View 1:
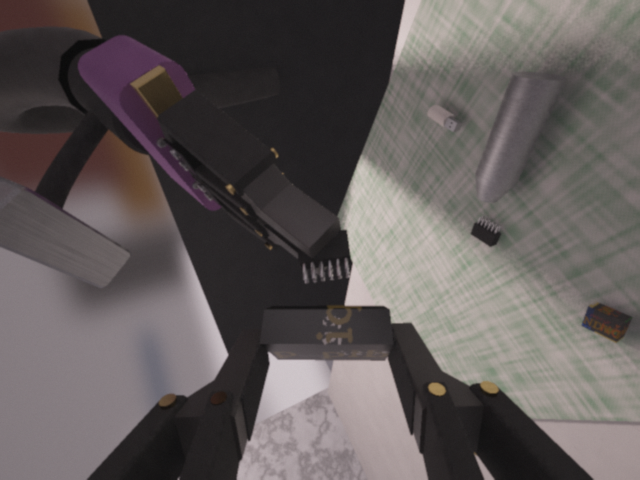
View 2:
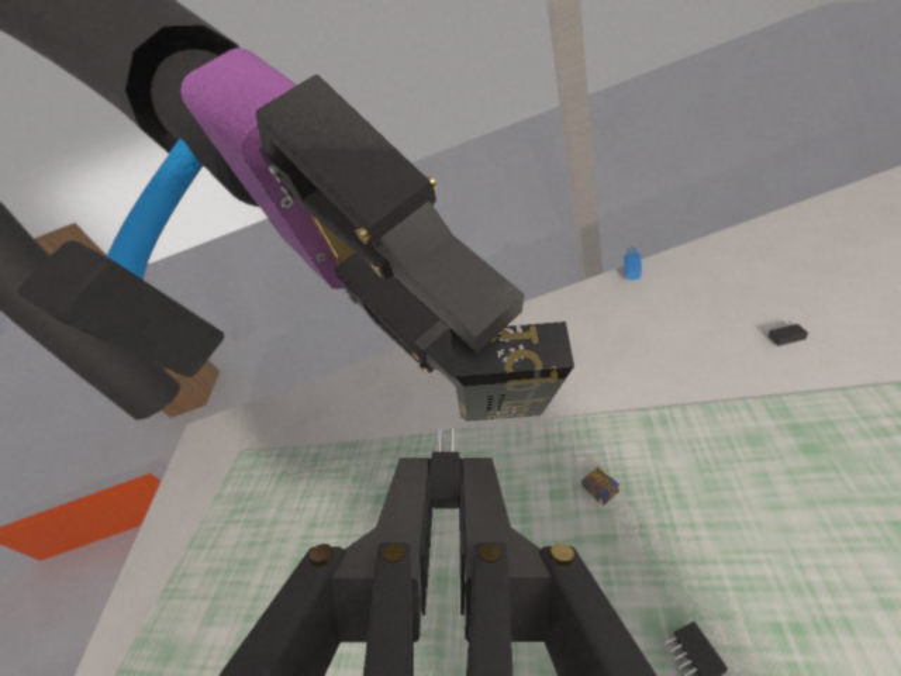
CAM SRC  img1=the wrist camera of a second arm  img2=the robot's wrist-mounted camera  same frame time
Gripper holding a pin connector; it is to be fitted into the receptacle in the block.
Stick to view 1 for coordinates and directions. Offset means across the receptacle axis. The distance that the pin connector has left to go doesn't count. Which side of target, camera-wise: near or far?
Near.
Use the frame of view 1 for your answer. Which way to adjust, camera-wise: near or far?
Far.
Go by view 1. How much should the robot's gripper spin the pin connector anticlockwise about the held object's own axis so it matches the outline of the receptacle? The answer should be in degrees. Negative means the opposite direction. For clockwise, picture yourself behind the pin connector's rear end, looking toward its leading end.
3
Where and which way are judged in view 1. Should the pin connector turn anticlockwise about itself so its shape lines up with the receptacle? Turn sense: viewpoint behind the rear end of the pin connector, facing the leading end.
yes
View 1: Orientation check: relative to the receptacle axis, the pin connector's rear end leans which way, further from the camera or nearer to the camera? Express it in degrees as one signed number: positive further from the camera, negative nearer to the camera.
-3
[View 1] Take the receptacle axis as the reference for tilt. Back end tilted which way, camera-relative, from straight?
Toward the camera.
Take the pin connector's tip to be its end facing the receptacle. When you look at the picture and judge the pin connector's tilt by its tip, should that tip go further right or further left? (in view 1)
The tip should go further left.
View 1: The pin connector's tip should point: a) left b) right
a
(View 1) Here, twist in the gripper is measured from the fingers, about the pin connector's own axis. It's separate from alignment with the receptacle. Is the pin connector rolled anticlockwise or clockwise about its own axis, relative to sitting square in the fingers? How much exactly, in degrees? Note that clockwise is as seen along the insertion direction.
0°
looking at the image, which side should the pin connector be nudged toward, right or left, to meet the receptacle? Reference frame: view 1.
left
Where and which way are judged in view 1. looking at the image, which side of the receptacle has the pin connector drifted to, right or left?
right
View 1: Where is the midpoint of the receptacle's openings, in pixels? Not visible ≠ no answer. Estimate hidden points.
(324, 313)
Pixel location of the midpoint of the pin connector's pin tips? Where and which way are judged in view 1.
(326, 278)
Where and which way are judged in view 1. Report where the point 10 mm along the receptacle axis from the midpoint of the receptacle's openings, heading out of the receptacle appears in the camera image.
(324, 292)
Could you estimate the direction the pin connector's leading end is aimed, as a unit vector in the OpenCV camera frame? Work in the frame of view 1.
[0.08, 0.87, -0.49]
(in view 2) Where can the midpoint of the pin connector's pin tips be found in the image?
(446, 437)
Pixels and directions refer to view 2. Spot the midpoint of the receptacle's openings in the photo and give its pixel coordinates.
(495, 403)
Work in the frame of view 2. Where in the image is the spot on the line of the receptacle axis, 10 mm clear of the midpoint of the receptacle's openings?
(498, 434)
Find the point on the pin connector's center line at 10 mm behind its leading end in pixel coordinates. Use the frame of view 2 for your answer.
(446, 469)
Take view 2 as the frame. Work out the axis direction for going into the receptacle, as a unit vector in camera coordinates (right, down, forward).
[-0.07, -0.92, 0.39]
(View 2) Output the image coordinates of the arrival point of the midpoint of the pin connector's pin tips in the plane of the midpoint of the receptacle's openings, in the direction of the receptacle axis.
(444, 408)
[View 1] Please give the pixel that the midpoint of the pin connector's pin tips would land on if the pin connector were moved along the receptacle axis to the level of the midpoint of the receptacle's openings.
(326, 299)
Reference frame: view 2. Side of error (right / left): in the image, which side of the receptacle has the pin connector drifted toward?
Left
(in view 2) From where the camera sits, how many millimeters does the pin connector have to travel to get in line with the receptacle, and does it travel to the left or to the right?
16.4 mm, to the right
